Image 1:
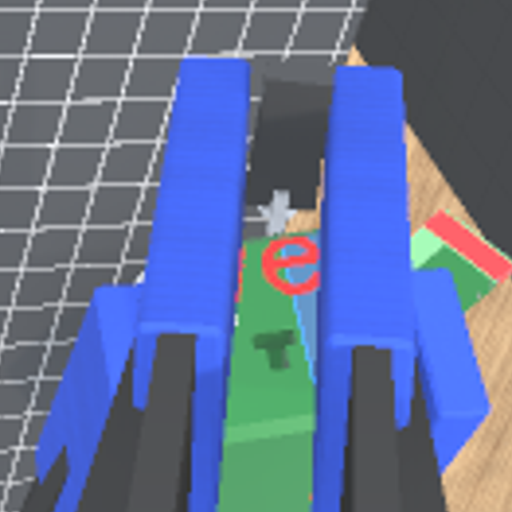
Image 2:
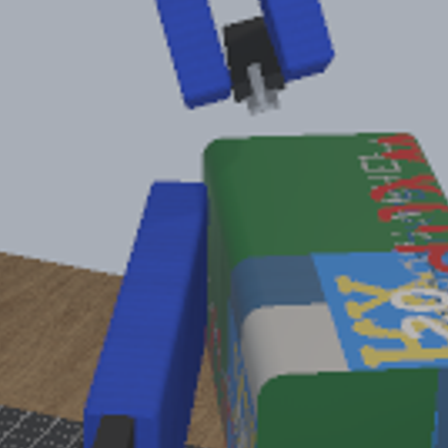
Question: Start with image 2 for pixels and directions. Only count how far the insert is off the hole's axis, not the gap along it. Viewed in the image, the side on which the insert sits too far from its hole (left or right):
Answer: Left
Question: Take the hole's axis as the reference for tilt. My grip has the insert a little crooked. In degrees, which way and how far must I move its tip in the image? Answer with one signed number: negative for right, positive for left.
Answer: -2°
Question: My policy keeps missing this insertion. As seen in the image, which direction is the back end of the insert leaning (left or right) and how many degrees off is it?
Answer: Right, 2 degrees
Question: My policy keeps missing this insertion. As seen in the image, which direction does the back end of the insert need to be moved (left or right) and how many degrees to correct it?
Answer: Left, 2 degrees
